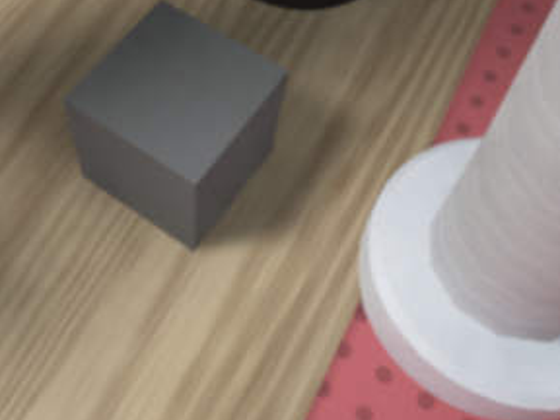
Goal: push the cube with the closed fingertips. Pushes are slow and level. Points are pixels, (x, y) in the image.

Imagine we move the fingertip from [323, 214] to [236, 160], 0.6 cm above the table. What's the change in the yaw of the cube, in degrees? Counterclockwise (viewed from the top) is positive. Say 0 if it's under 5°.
6

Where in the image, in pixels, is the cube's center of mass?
[177, 127]

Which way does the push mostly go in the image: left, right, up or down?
left
